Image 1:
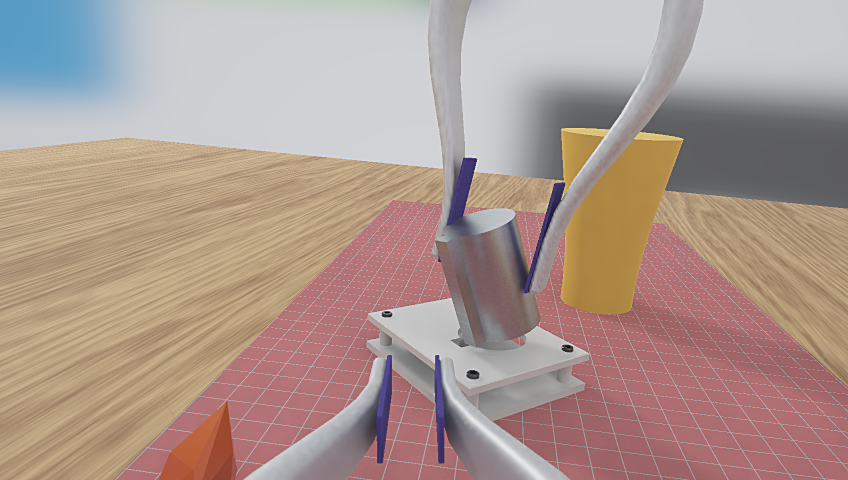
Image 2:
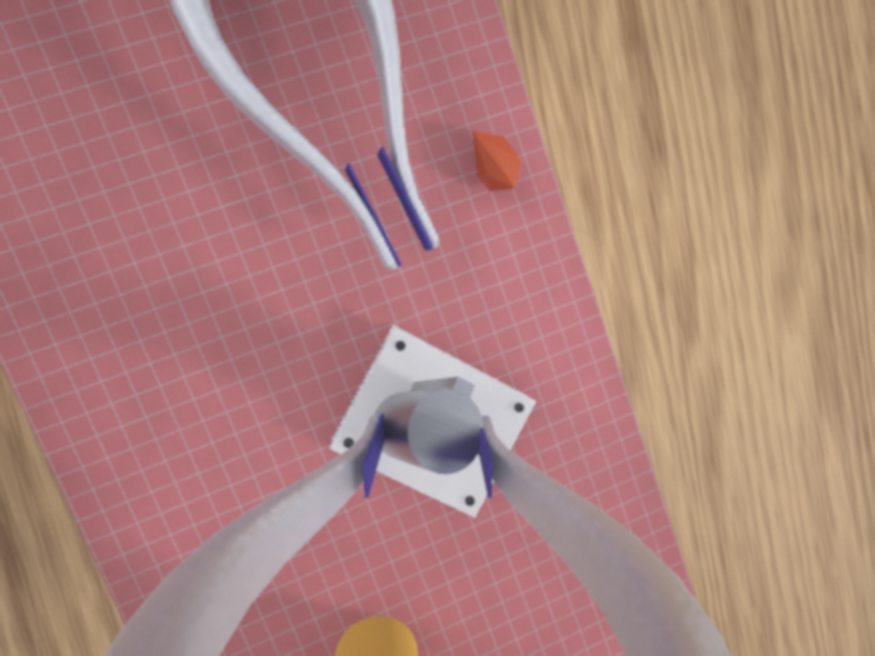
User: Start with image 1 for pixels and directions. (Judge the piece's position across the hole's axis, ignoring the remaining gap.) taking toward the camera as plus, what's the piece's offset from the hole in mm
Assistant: +5.3 mm
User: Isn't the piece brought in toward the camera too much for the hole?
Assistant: Yes
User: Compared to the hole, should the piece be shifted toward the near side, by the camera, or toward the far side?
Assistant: Toward the far side, 5.3 mm.
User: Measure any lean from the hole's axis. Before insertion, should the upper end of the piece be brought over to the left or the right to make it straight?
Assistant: right
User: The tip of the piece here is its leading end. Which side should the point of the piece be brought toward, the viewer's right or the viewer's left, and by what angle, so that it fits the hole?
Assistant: The viewer's left, 19°
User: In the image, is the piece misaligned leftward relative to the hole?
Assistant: No
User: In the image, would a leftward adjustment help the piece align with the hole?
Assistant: Yes
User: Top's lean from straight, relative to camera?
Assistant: 6° toward the camera.
